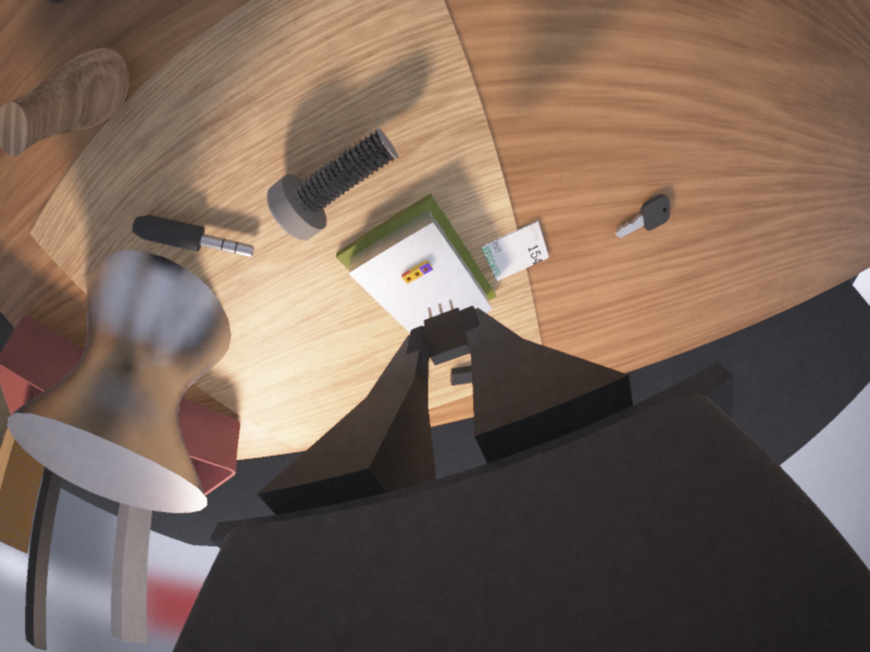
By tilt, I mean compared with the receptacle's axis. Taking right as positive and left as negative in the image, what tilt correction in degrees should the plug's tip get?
-2°
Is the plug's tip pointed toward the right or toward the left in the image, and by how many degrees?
Toward the right, 2°
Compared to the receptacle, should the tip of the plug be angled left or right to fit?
Left.
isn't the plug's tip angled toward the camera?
no
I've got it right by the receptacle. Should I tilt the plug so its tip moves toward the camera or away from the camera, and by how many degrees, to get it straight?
Tip toward the camera, 4°
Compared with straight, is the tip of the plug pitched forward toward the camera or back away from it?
The tip is pitched back away from the camera.
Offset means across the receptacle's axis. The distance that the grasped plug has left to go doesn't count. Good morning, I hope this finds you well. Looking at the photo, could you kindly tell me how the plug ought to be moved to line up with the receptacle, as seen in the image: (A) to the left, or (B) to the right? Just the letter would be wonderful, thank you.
A
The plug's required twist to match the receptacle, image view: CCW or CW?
CCW
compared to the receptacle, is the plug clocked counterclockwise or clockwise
clockwise
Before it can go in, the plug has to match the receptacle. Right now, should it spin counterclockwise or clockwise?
counterclockwise
